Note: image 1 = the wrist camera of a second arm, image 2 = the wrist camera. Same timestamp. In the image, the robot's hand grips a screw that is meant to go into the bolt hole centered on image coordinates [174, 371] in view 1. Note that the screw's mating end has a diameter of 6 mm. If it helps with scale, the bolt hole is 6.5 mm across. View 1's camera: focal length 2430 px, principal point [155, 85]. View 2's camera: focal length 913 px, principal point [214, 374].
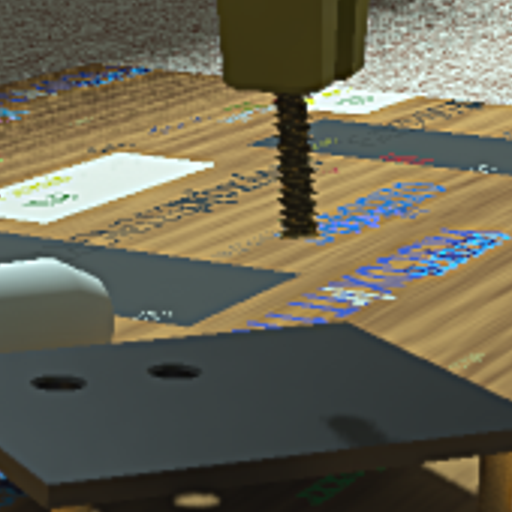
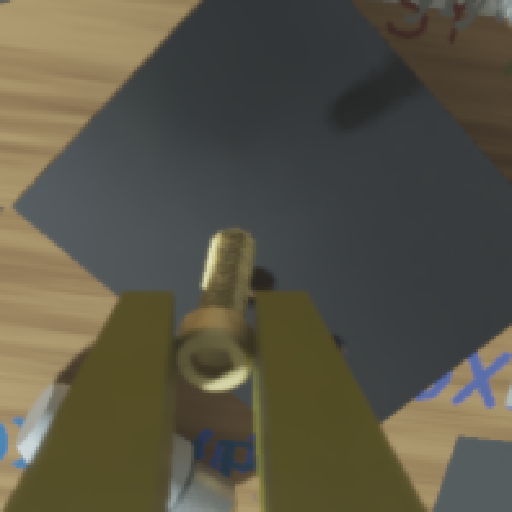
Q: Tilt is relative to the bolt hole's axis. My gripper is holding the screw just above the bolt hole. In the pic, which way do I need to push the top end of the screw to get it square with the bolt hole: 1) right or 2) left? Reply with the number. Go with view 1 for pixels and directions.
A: 1
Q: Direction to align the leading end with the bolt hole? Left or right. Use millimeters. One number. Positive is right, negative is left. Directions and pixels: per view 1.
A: -16.6
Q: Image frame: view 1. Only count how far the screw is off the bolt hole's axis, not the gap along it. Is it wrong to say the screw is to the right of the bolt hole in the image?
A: No
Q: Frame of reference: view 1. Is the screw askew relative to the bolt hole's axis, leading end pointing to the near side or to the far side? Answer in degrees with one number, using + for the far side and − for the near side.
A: -9
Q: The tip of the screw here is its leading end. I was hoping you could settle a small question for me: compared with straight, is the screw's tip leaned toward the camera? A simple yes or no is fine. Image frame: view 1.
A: Yes
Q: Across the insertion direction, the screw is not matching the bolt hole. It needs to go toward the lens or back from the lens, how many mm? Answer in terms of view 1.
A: Back from the lens, 1.3 mm.
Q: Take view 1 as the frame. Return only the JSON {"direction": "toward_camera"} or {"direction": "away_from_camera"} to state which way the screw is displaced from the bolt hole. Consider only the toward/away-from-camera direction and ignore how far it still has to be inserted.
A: {"direction": "toward_camera"}
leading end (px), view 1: [299, 237]
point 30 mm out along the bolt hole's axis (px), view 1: [180, 160]
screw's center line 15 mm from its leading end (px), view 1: [292, 128]
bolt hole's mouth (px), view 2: [254, 288]
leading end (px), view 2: [234, 246]
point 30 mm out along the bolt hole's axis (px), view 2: [263, 387]
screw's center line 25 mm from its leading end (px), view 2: [211, 362]
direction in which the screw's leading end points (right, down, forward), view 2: [0.12, -0.64, 0.76]
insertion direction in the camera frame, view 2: [0.00, -0.53, 0.85]
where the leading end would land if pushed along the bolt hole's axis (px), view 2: [232, 192]
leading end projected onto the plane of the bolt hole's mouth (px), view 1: [294, 378]
